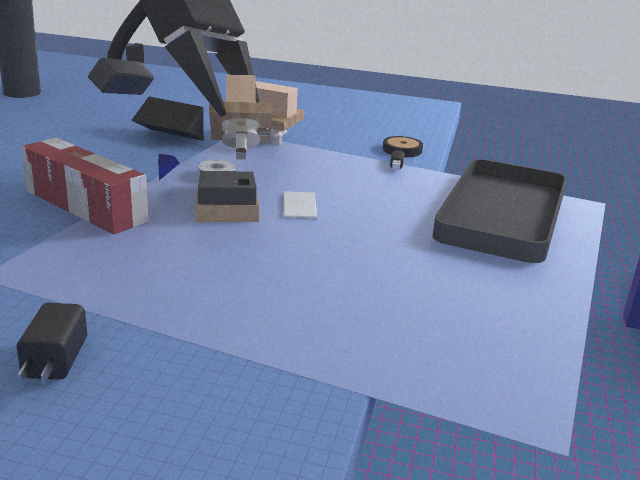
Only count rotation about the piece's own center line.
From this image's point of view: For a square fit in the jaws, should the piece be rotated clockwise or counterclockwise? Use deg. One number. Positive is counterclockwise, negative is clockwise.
+30

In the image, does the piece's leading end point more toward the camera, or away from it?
Toward

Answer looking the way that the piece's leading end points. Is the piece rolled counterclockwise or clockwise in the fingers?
Counterclockwise
